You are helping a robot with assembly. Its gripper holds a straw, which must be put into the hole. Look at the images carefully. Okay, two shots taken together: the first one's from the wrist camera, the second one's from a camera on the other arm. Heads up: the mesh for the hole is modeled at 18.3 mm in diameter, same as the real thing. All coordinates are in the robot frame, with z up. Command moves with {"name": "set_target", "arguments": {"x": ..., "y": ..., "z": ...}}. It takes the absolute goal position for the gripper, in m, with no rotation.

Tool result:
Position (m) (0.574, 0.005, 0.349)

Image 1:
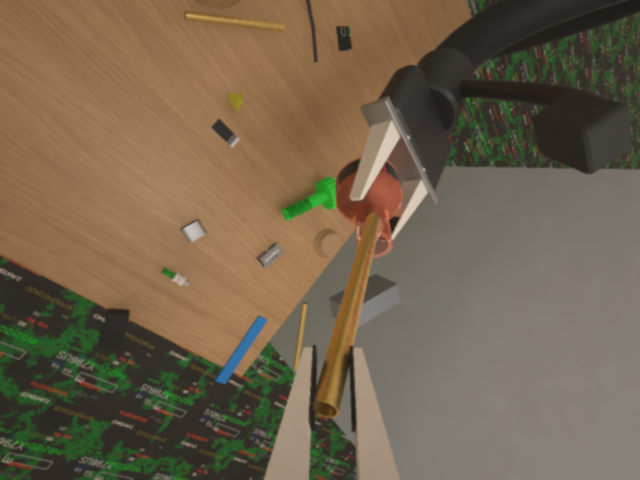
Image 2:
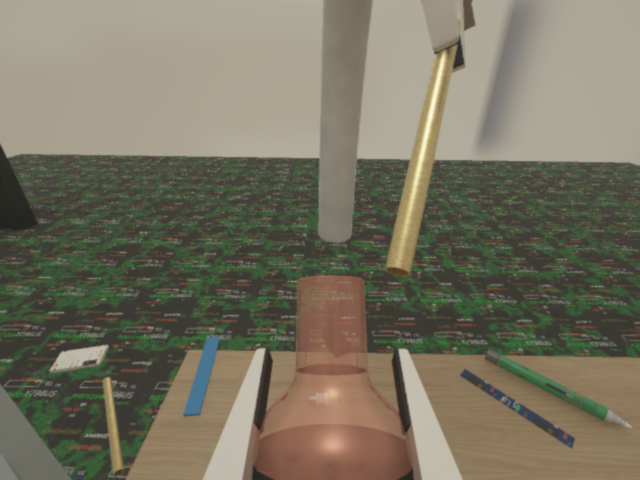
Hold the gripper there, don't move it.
{"name": "set_target", "arguments": {"x": 0.574, "y": 0.005, "z": 0.349}}
